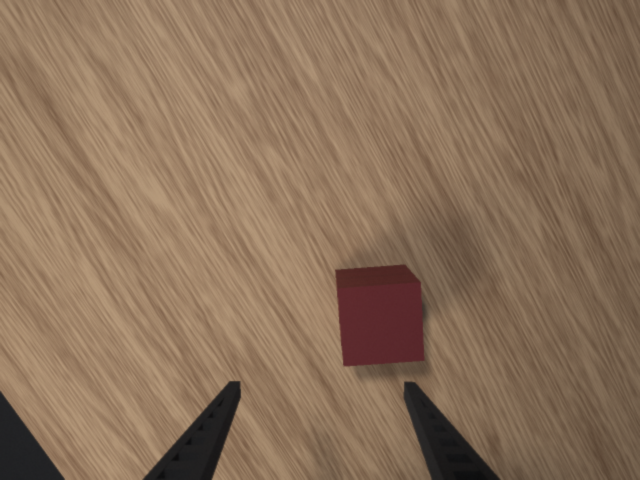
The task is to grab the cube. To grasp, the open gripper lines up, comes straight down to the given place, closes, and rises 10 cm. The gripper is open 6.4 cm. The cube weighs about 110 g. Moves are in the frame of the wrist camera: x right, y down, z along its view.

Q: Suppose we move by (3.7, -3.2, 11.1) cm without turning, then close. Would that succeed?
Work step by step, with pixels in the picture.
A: Open fingertips: (329, 280) and (427, 280)
Their height above the table: 2.2 cm
Way in: clear.
The fingers overlap it by 2.7 cm from their tips.
Width at the pads: 4.9 cm
Once gripped, the pads press on it head-on.
Weight: about 110 g
Center of mass: (376, 311), 2.3 cm horizontally from the middle of where it's gripped
The pads can hold that.
Answer: Yes.
